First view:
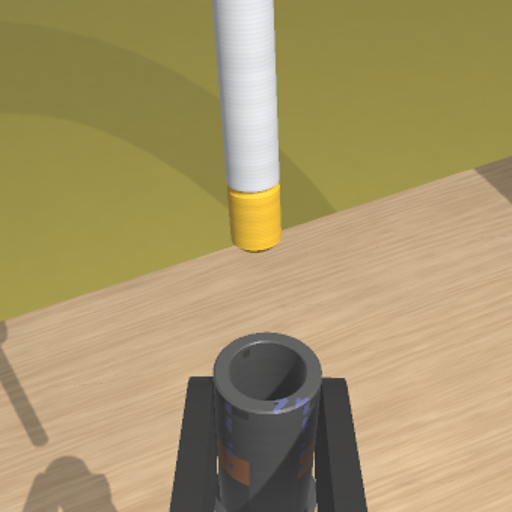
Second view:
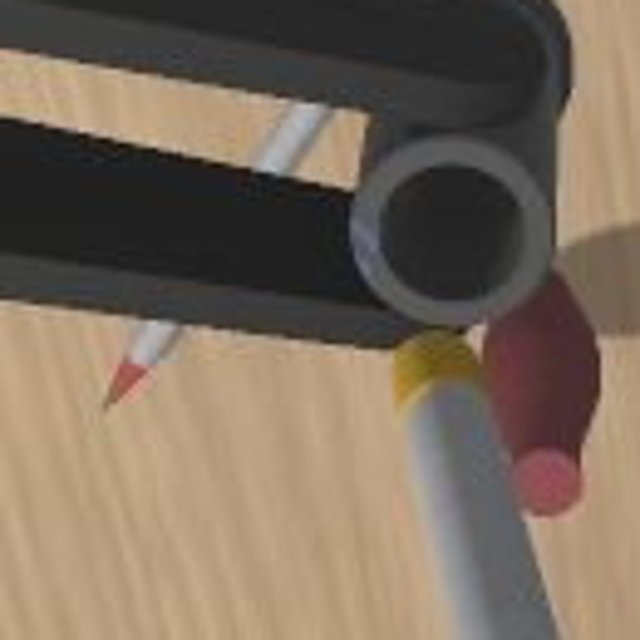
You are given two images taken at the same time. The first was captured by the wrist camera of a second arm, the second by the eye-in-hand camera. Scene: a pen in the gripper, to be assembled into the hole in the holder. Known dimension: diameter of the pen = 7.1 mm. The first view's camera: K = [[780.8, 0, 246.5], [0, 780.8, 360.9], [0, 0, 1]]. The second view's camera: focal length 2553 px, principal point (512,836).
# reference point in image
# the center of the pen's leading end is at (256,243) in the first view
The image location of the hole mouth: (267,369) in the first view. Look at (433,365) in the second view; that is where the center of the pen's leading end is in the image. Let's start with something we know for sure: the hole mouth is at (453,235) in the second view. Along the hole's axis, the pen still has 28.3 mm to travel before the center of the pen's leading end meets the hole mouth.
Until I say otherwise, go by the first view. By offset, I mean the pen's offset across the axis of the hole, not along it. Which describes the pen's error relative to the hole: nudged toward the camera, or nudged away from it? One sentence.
It's nudged toward the camera.

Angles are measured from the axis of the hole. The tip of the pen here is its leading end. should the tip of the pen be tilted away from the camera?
yes

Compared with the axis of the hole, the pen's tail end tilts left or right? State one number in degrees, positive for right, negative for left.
-3.2

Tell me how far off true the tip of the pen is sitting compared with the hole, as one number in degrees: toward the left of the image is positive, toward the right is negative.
-3.2°
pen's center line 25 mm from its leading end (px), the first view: (246,64)
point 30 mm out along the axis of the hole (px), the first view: (270,229)
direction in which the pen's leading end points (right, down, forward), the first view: [0.06, 0.78, 0.63]
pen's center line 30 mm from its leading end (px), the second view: (485,561)
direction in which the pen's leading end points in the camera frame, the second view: [-0.15, -0.61, 0.78]
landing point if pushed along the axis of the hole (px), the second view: (447,212)
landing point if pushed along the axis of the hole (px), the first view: (256,374)
